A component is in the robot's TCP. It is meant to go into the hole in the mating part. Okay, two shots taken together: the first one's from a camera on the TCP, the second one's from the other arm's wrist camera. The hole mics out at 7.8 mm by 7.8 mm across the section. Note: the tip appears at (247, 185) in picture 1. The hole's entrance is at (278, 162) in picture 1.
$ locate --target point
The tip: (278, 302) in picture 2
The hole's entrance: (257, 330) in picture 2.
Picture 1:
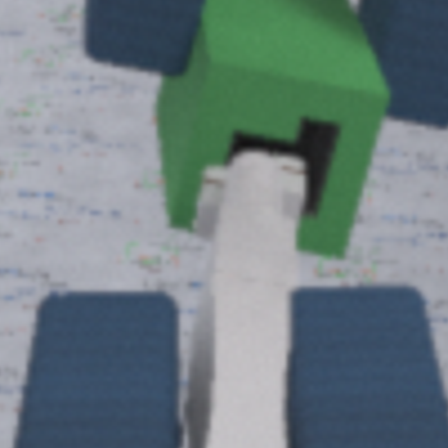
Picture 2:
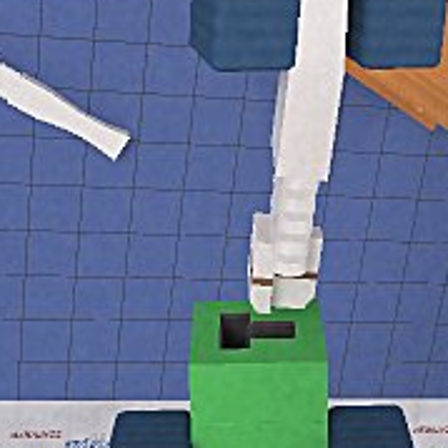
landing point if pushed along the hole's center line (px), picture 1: (244, 170)
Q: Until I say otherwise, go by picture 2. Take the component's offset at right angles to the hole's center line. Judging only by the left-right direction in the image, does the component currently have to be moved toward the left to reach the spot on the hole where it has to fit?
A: Yes
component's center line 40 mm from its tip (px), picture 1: (236, 429)
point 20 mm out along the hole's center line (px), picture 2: (253, 164)
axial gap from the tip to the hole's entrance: 2.8 mm
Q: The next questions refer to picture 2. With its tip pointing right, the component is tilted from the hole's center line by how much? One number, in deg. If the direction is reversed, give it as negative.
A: -8
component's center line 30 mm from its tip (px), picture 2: (313, 53)
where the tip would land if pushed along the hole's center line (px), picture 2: (279, 324)
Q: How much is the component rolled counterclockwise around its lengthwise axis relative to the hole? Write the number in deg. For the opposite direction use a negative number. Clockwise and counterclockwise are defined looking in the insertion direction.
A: 2
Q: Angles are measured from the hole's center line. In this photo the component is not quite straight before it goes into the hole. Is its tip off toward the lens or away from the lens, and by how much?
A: Away from the lens, 4°
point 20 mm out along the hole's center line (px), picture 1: (309, 286)
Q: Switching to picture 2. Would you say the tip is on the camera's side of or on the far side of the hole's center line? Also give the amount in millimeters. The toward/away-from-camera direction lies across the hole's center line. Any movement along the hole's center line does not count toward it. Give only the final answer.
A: far side, 1.3 mm
